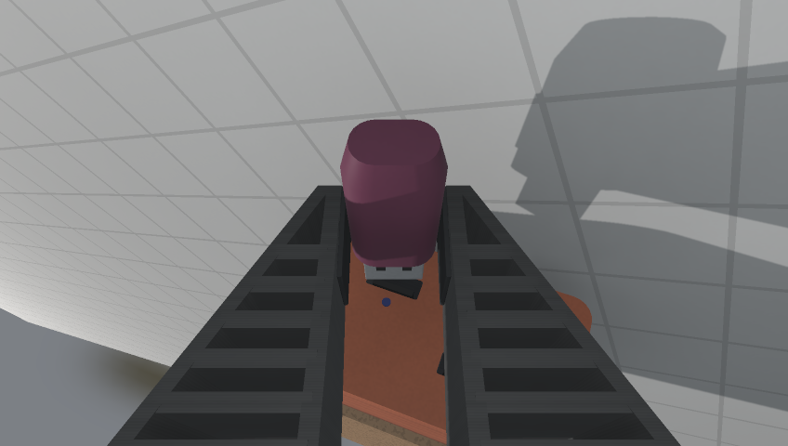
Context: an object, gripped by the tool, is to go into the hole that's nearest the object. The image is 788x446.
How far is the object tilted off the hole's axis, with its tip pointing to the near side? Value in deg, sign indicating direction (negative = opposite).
-2
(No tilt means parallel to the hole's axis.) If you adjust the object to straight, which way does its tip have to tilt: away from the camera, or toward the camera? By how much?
Toward the camera, 2 degrees
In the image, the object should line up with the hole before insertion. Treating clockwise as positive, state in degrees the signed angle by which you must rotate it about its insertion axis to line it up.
+20°
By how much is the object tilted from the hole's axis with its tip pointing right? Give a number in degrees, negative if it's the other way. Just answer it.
0
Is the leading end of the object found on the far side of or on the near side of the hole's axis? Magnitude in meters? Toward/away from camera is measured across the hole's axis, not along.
0.001 m to the near side
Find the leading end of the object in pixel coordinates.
[394, 270]
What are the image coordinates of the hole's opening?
[394, 282]
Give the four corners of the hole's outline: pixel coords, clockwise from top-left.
[373, 264], [423, 281], [416, 300], [365, 282]
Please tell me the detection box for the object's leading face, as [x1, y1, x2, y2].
[365, 260, 422, 279]
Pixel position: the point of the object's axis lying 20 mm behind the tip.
[394, 224]
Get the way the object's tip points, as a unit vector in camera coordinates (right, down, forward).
[0.00, 0.49, 0.87]
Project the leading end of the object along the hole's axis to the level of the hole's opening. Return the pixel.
[393, 285]
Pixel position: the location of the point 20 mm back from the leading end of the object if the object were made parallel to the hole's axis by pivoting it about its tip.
[394, 221]
